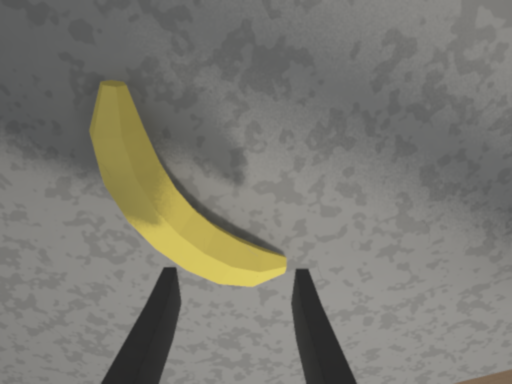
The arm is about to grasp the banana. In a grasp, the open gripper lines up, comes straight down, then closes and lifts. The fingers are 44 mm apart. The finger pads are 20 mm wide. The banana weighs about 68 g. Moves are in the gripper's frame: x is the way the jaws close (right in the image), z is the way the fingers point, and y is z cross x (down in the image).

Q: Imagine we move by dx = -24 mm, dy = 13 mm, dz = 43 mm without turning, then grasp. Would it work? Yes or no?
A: No

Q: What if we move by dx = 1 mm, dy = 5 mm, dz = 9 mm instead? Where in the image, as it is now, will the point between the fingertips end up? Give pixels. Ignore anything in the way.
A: [240, 279]
